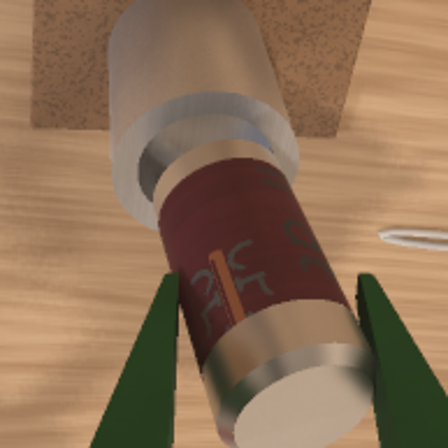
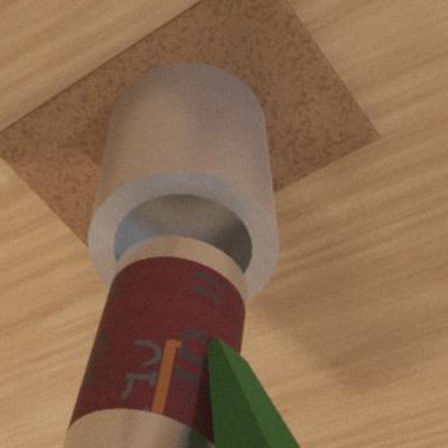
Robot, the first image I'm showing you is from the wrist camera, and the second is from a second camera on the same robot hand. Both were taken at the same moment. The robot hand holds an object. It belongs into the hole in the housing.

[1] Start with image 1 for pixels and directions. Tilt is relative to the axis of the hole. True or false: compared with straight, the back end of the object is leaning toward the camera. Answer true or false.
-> false
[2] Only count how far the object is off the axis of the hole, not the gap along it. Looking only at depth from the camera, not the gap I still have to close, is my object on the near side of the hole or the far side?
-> It's on the near side.
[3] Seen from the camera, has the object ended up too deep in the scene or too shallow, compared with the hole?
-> Too shallow
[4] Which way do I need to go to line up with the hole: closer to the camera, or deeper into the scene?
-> Deeper into the scene.
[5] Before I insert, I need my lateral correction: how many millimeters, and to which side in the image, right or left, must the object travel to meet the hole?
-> 1.2 mm, left
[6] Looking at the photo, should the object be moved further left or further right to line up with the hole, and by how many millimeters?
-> Further left, 1.2 mm
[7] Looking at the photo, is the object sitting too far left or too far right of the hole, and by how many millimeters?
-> Too far right, 1.2 mm
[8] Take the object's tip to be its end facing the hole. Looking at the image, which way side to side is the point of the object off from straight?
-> Left
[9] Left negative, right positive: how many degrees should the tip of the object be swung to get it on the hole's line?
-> 8°
